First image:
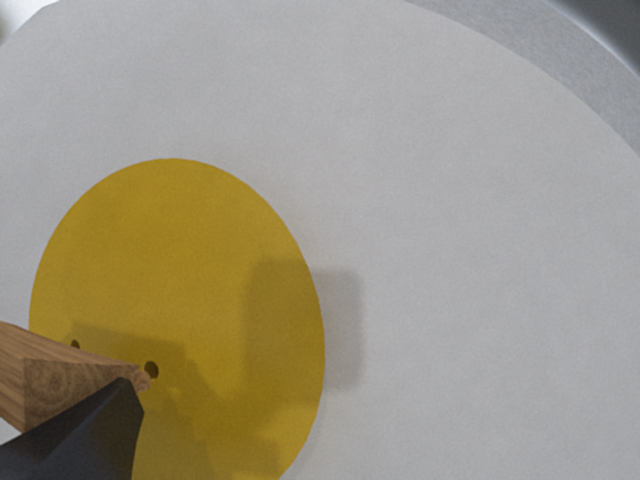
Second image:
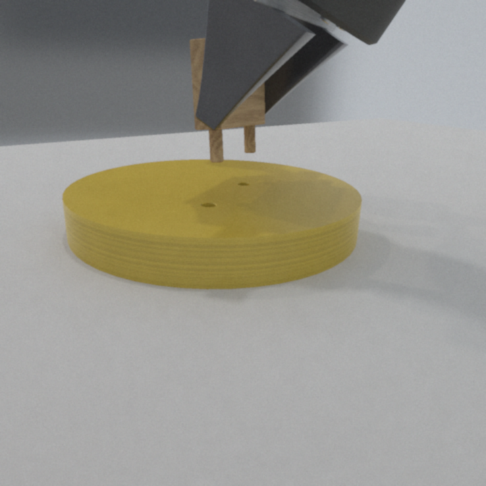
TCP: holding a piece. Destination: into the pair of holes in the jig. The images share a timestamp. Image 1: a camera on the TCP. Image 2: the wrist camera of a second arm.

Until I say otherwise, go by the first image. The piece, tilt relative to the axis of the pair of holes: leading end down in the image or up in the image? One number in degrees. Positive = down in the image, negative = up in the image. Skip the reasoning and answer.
4

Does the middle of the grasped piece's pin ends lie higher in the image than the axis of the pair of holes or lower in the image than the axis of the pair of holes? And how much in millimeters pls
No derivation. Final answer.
2.3 mm lower

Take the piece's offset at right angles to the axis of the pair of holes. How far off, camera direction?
7.4 mm too close to the camera.

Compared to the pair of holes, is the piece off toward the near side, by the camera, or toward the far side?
Toward the near side, 7.4 mm.

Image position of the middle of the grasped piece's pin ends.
x=92, y=366

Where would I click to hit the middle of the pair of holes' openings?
x=108, y=358

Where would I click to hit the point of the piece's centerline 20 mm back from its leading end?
x=49, y=363

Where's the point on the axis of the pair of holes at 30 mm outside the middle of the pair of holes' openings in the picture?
x=49, y=360

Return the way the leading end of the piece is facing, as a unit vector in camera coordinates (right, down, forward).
[-0.08, 0.39, 0.92]

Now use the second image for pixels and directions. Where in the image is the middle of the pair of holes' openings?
x=227, y=193

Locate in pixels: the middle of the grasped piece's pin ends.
x=235, y=157

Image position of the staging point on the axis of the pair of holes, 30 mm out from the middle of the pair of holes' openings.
x=228, y=130

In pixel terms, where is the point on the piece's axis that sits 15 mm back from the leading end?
x=233, y=125

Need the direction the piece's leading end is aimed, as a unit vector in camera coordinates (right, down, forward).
[0.03, 0.96, 0.28]

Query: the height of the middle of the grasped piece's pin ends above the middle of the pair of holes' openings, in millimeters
16.5

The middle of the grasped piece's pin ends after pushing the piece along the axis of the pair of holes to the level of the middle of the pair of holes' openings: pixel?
x=234, y=190

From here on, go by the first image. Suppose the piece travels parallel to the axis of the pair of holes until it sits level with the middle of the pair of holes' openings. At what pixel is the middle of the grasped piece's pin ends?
x=122, y=363
